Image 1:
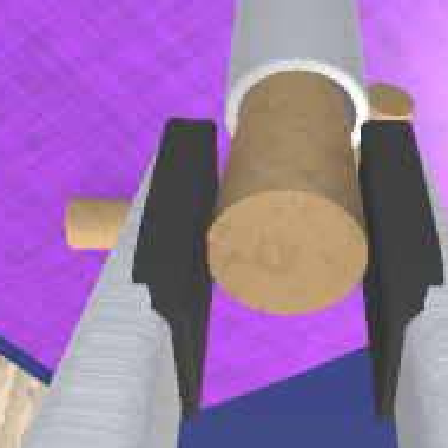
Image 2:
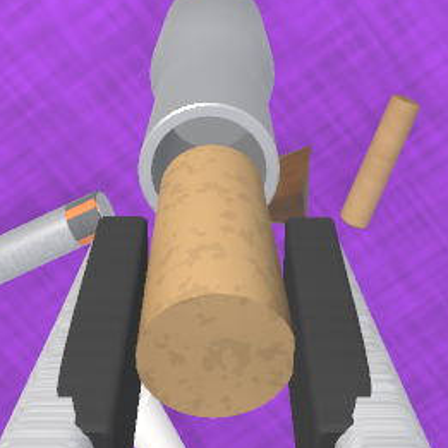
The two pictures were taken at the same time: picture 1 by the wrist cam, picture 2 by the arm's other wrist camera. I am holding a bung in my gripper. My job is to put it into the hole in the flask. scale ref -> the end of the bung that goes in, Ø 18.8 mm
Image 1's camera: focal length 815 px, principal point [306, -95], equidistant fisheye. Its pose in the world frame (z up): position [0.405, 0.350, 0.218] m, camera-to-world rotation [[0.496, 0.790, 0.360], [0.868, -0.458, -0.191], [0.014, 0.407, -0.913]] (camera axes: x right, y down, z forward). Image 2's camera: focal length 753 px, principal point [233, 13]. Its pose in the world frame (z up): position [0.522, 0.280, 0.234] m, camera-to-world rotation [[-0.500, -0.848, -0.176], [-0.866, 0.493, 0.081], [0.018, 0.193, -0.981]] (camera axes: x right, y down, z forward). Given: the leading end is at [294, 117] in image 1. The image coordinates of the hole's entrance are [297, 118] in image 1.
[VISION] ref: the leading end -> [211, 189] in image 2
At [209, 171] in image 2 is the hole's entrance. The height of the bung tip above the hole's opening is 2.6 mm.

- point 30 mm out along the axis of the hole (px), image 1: [298, 253]
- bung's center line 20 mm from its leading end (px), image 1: [290, 186]
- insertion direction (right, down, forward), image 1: [-0.01, -0.41, 0.91]
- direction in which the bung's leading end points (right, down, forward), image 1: [0.01, -0.24, 0.97]
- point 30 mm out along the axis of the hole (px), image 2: [205, 262]
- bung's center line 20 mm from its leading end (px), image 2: [214, 270]
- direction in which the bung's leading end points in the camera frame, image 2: [-0.04, -0.36, 0.93]
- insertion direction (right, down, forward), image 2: [-0.02, -0.19, 0.98]
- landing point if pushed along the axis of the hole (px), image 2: [211, 183]
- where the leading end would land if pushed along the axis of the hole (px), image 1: [294, 108]

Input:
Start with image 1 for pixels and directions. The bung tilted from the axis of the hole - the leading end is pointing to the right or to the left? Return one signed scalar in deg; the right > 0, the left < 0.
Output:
1.5

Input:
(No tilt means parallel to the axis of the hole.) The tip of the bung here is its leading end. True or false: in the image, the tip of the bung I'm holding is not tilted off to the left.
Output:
True

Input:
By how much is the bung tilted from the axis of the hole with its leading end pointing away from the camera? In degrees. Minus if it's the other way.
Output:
10.1

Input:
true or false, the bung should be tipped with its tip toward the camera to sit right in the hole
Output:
true

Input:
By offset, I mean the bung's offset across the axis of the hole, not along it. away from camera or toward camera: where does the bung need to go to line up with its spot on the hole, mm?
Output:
away from camera, 2.2 mm

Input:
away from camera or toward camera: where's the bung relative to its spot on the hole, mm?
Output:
toward camera, 2.2 mm

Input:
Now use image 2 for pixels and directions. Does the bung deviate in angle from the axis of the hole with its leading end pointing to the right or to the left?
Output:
left

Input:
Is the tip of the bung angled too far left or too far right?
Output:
Too far left
